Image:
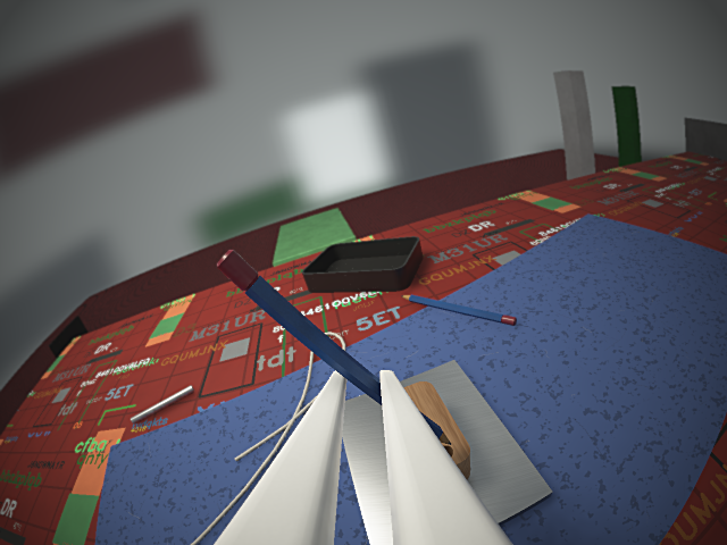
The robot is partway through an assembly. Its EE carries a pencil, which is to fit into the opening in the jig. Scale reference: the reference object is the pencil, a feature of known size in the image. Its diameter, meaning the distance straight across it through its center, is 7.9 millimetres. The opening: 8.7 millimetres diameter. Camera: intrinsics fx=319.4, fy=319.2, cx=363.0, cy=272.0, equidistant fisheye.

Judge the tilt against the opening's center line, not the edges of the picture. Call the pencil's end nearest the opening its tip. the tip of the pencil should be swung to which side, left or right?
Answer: left
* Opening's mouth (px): (444, 452)
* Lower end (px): (450, 444)
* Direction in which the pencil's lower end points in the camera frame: [0.67, 0.68, 0.31]
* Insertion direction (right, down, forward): [0.25, 0.87, 0.42]
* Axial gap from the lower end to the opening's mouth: 7.5 mm
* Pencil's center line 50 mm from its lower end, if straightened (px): (442, 376)
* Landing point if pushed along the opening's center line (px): (451, 451)
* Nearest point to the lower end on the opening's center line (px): (443, 445)
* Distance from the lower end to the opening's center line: 3.4 mm
